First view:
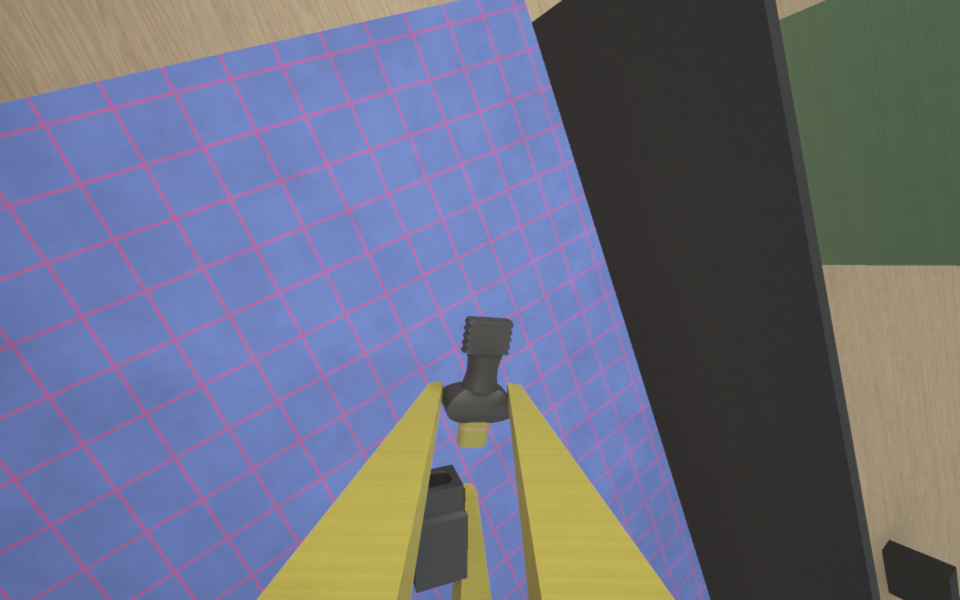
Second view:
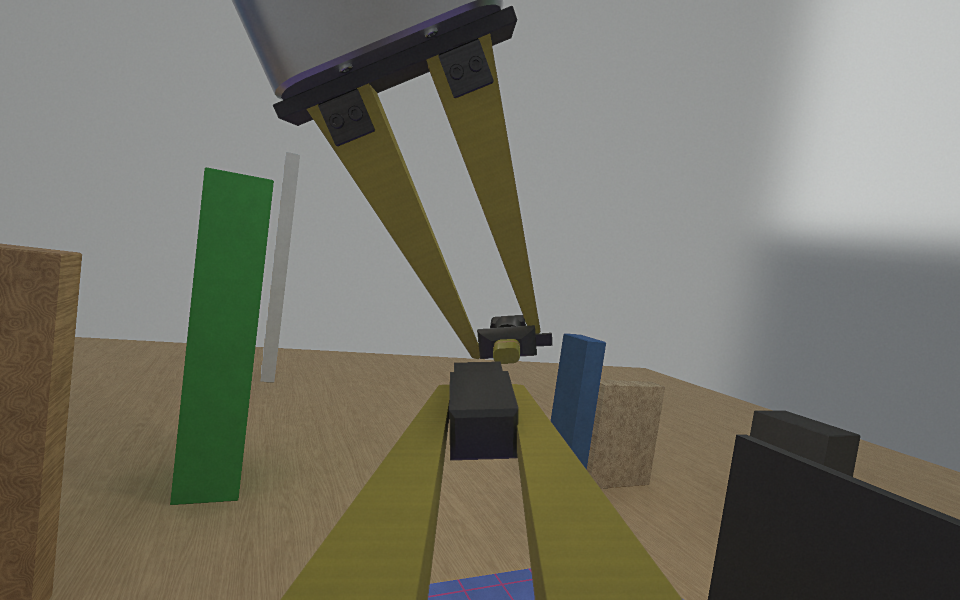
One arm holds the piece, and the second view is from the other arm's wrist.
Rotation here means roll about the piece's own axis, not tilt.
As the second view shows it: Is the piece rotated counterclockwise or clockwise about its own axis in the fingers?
Clockwise
